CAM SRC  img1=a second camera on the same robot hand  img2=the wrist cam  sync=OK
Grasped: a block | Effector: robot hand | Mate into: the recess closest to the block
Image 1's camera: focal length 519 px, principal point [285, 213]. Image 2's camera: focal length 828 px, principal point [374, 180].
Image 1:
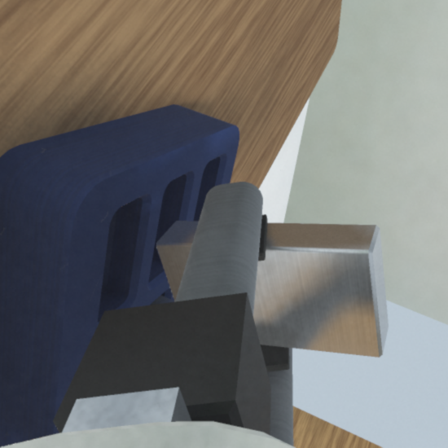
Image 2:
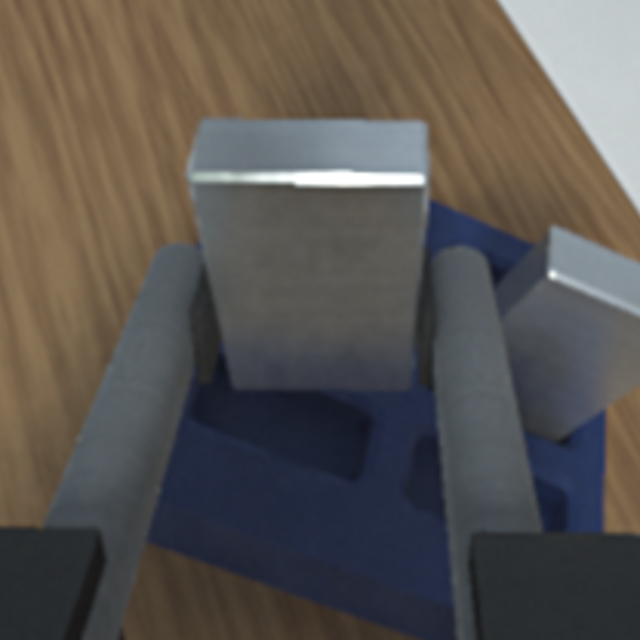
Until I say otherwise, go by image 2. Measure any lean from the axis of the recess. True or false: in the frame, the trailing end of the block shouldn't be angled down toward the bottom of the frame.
False
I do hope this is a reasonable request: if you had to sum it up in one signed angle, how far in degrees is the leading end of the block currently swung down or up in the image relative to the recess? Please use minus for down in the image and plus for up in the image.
-4°
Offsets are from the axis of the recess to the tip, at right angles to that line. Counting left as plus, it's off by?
-2.1 mm
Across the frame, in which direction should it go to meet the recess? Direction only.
left
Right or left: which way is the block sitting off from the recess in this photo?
right
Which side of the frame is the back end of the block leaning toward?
Left
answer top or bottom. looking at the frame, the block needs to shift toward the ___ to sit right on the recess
bottom
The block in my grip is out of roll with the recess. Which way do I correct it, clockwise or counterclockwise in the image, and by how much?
Clockwise, by 12°.
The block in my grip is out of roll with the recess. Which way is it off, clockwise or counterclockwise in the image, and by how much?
Counterclockwise, by 12°.
